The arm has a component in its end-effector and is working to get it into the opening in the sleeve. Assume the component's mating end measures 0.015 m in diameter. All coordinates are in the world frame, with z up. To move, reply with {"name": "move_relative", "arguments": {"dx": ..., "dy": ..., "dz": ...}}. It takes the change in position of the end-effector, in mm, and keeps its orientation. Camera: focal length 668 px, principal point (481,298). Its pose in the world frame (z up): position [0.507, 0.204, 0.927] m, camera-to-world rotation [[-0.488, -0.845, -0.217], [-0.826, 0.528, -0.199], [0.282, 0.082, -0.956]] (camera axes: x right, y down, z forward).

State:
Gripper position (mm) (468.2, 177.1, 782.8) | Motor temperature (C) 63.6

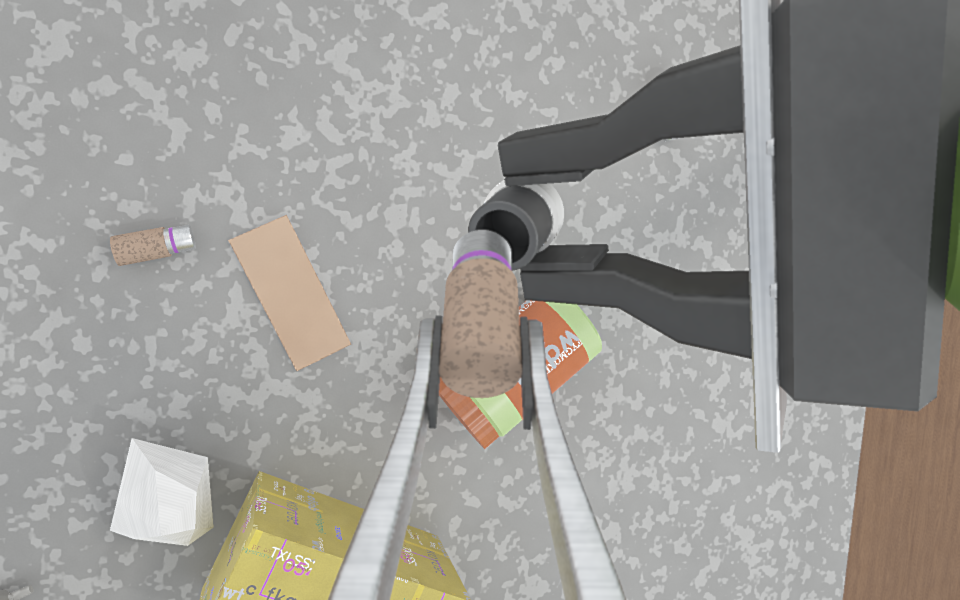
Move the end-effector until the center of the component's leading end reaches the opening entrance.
{"name": "move_relative", "arguments": {"dx": 0.0, "dy": -7.8, "dz": -4.1}}
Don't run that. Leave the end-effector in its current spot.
{"name": "move_relative", "arguments": {"dx": 0.0, "dy": 0.0, "dz": 0.0}}
